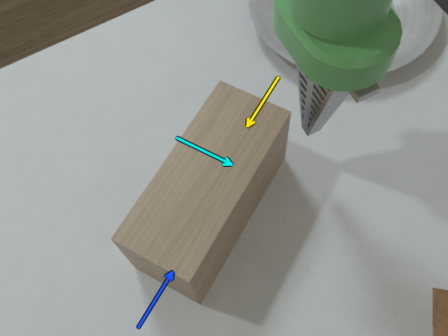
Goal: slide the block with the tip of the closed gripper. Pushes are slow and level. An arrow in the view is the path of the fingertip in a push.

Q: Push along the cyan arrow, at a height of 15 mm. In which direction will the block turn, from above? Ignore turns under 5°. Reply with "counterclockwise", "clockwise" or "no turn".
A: clockwise
